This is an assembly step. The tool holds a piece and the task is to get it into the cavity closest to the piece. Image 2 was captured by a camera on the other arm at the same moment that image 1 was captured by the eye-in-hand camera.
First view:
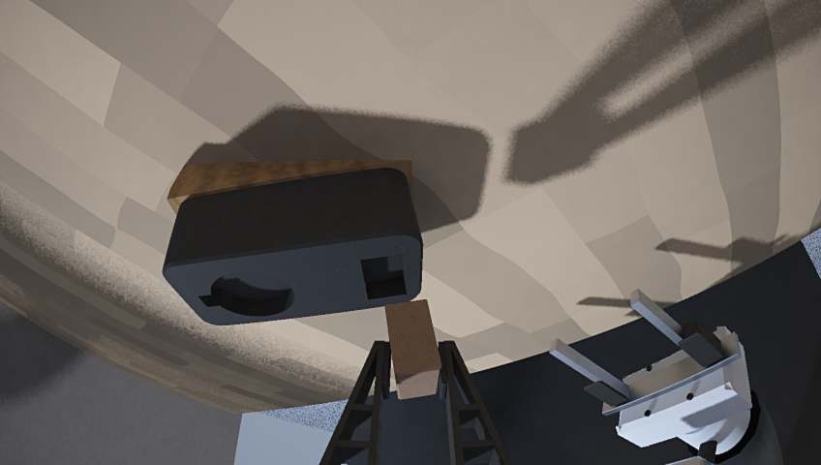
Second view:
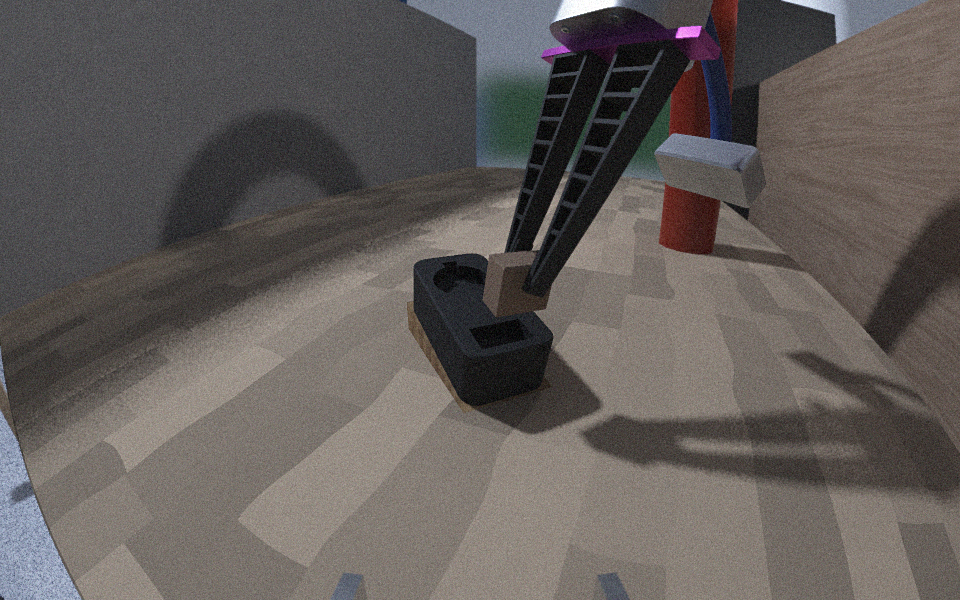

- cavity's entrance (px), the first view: (385, 278)
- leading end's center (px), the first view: (406, 320)
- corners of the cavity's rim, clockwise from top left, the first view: (360, 260), (406, 253), (406, 294), (368, 299)
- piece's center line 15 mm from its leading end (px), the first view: (413, 359)
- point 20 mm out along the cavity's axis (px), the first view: (393, 326)
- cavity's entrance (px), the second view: (501, 333)
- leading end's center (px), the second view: (514, 306)
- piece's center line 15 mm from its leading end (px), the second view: (519, 277)
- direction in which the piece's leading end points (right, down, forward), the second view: [-0.12, 0.84, 0.53]
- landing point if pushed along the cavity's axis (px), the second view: (508, 338)
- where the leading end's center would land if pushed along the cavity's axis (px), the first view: (397, 274)

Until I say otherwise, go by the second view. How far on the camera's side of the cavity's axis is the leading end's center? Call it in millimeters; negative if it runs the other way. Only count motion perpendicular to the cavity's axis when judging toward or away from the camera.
3.1

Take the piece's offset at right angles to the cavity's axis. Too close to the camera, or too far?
Too close.

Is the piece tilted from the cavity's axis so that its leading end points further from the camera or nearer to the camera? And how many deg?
nearer, 2°

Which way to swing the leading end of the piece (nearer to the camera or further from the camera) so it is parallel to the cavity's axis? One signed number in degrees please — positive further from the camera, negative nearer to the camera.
2
